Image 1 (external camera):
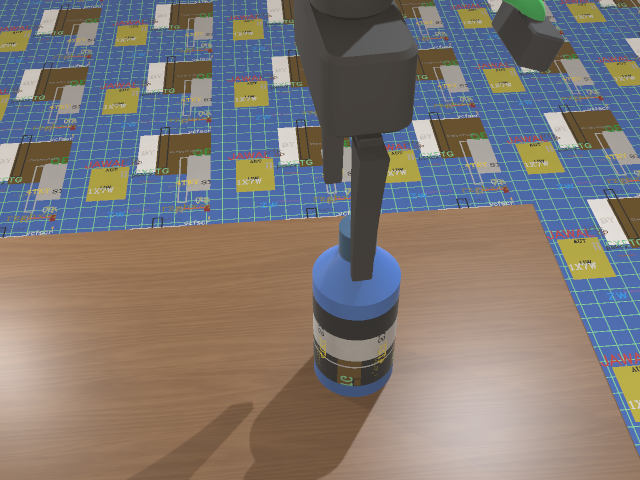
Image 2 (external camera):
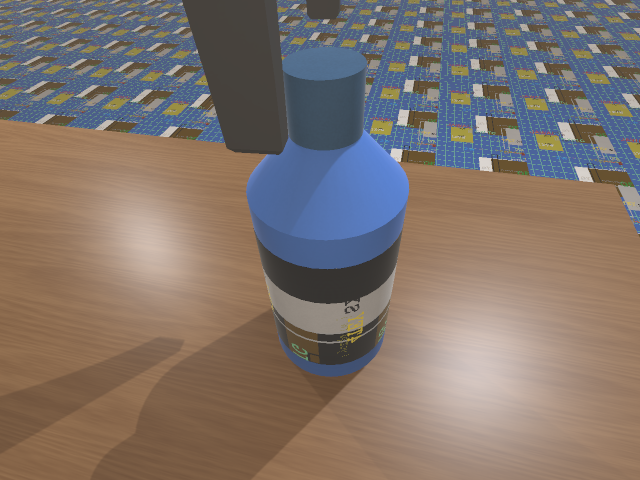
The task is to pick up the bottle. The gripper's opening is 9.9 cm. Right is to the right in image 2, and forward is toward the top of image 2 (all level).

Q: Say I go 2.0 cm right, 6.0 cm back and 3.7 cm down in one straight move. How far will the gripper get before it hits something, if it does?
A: About 5.1 cm
